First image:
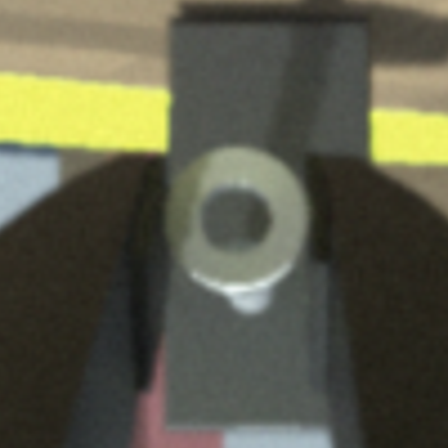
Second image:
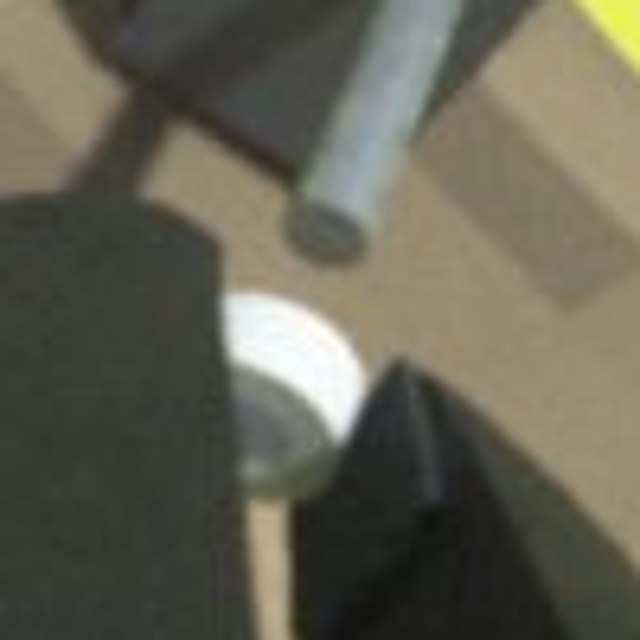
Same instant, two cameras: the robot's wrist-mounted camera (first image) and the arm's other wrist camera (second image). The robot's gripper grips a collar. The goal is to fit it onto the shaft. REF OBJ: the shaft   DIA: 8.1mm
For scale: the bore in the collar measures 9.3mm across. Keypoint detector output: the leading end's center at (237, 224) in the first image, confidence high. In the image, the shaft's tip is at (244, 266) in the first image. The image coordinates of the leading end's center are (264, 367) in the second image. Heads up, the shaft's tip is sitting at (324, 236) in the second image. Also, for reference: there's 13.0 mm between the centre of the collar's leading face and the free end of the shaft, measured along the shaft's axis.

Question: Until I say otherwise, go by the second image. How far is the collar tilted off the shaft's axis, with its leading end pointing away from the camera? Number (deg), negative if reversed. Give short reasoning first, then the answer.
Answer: Leading end at (264, 367)
10 mm back along its center line: (228, 451)
If it were straight, that would be at (228, 451)
The difference has a component of 0.0 px farther from the camera
At about 7.47 px/mm, that's 0.0 / 7.47 = 0.0 mm
Its tail end leans asin(0.0 / 10) = 0° that way
Final answer: 0
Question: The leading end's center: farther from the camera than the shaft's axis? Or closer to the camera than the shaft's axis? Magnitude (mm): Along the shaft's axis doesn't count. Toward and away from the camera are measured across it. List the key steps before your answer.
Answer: Leading end at (264, 367), shaft at (324, 236)
Gap along the axis ≈ 13.0 mm
Pushed straight on, it lands at (305, 269)
Its miss has a component of 37.3 px farther from the camera
Scale that way ≈ 7.83 px/mm
Offset = 37.3 / 7.83 = 4.8 mm
Final answer: Farther, 4.8 mm
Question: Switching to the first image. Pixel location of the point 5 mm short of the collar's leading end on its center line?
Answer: (236, 219)
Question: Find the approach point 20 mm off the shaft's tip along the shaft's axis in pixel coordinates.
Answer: (242, 255)
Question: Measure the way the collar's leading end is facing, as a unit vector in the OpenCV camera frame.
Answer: [0.00, 0.34, 0.94]
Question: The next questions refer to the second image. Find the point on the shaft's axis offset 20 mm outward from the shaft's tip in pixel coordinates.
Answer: (258, 393)
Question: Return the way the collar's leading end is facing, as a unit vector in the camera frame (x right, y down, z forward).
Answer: [0.29, -0.63, 0.72]
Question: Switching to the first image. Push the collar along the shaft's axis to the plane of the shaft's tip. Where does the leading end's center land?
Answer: (239, 233)
